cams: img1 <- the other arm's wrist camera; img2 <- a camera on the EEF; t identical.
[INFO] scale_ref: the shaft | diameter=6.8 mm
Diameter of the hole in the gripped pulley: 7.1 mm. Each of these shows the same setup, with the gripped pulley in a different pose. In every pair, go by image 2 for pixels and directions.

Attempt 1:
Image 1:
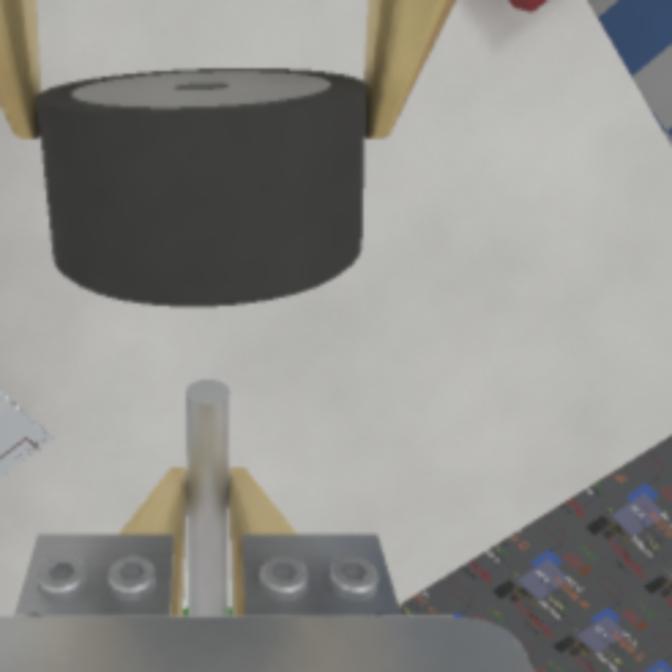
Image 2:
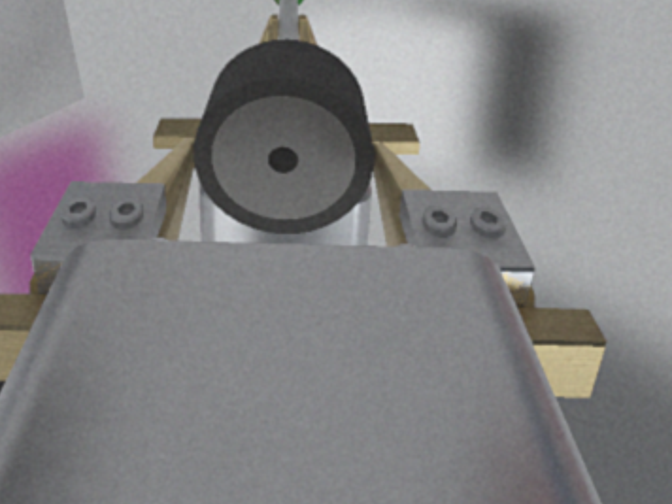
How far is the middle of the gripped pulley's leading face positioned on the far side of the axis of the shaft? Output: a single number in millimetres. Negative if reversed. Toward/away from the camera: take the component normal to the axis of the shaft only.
4
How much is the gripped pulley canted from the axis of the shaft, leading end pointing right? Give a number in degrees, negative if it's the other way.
2
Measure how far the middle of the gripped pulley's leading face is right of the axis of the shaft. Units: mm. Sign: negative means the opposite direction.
0
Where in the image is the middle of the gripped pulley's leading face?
(287, 109)

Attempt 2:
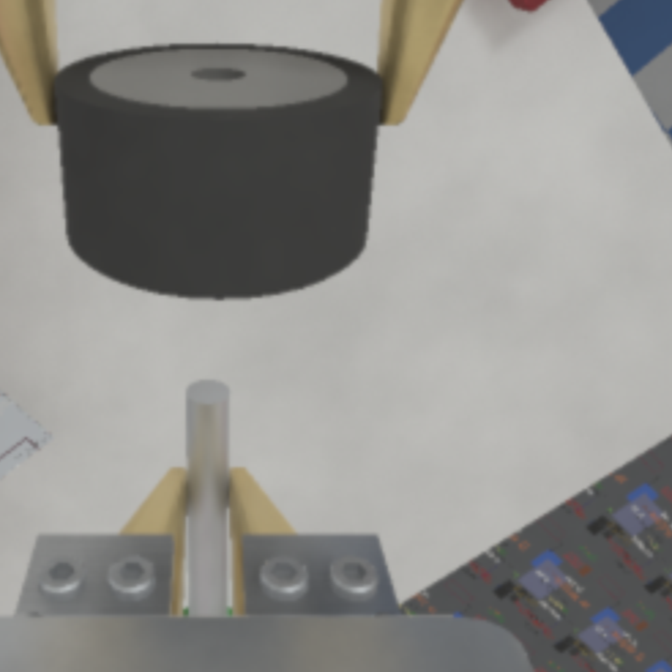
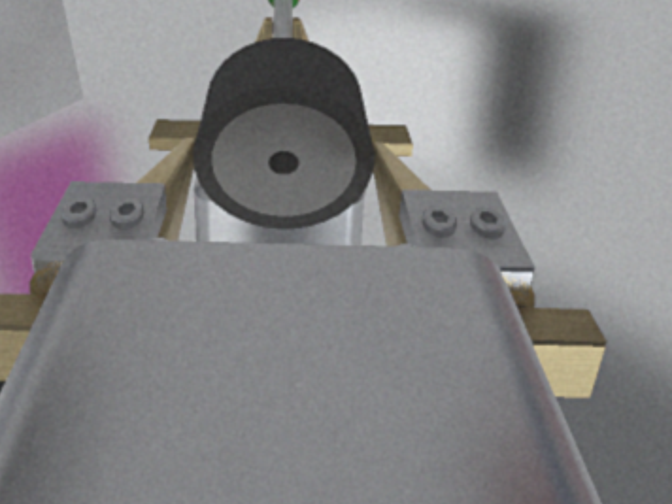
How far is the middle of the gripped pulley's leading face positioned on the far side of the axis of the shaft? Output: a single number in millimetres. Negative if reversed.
1
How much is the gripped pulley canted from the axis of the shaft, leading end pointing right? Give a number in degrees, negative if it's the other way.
0
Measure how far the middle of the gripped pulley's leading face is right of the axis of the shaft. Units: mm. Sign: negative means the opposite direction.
1
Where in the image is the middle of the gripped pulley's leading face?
(284, 103)

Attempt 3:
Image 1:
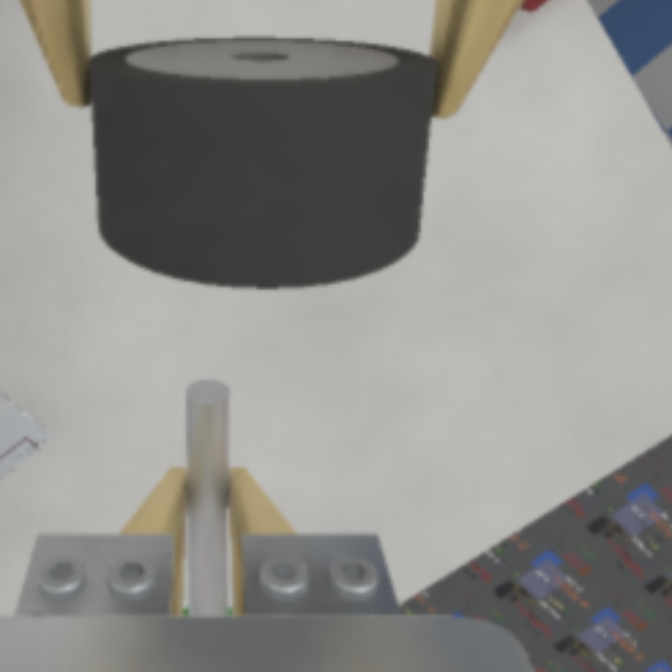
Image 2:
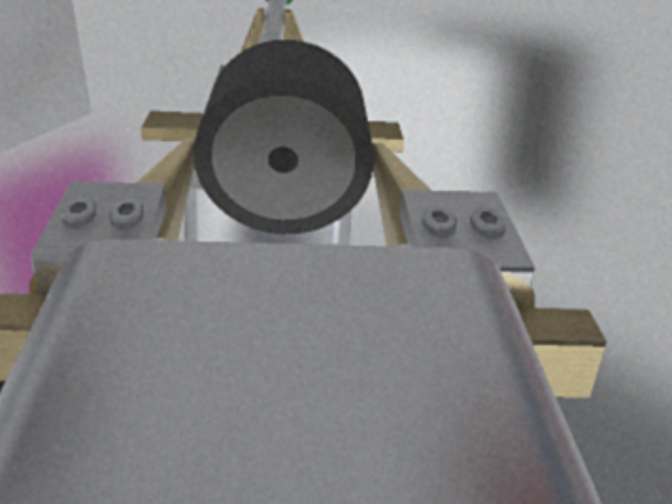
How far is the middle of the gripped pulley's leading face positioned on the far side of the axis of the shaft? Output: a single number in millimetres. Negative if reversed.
6
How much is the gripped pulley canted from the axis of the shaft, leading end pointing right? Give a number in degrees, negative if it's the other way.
0
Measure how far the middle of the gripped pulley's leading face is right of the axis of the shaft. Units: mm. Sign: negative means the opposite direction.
7
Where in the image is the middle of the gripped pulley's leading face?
(287, 109)

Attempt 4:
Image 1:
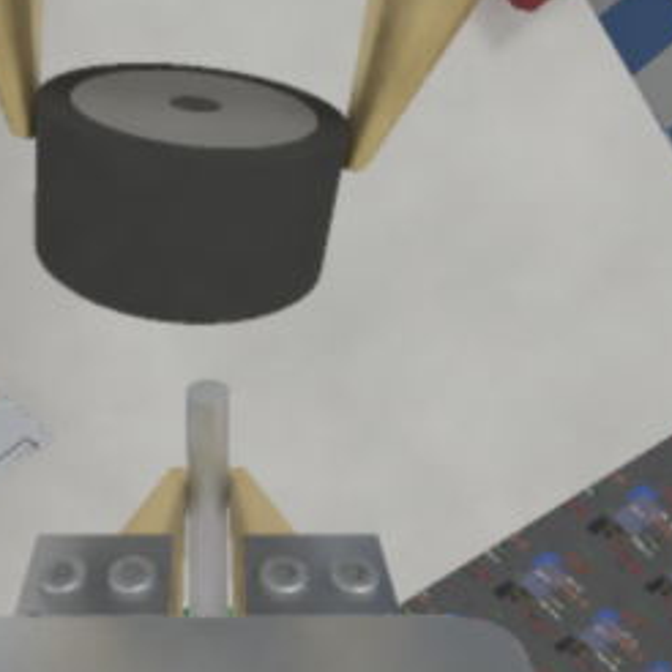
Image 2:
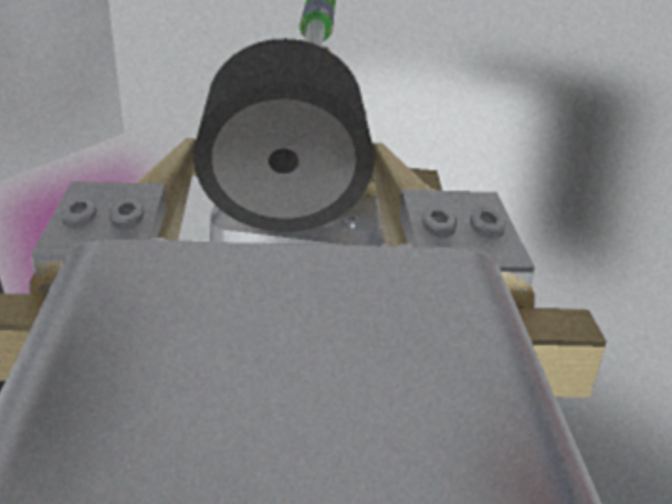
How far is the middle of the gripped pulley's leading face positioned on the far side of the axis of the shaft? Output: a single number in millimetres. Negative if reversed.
-2
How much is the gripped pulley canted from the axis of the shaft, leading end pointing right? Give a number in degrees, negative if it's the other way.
-7
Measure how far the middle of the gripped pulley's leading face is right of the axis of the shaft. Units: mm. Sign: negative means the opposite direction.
-4
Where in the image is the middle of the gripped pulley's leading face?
(284, 106)

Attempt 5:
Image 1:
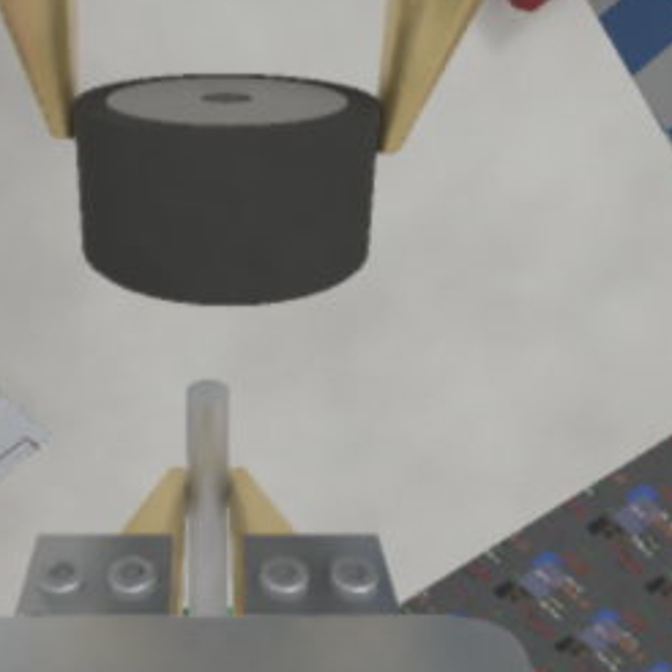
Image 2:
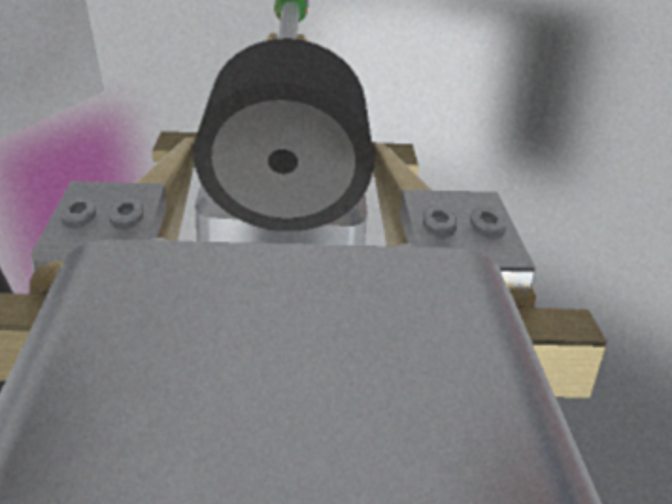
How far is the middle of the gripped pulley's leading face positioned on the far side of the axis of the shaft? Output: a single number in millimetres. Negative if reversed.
-4
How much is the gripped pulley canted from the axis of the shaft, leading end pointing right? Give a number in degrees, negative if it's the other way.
0
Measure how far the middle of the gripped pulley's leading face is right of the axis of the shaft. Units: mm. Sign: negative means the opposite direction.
2
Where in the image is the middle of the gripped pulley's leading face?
(287, 106)

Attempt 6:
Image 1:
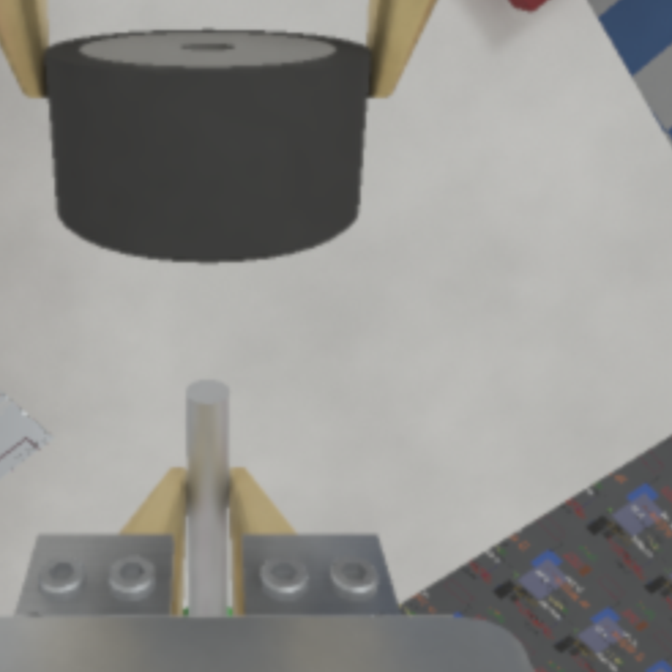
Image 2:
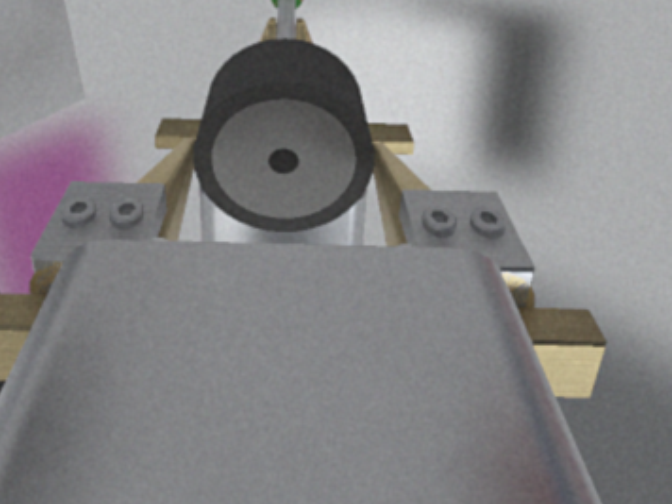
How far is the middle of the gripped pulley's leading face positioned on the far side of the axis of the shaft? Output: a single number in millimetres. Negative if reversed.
0
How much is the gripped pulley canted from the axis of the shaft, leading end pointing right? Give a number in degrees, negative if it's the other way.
0
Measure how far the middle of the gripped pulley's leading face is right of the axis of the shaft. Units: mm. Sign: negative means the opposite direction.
0
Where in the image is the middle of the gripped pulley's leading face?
(284, 106)
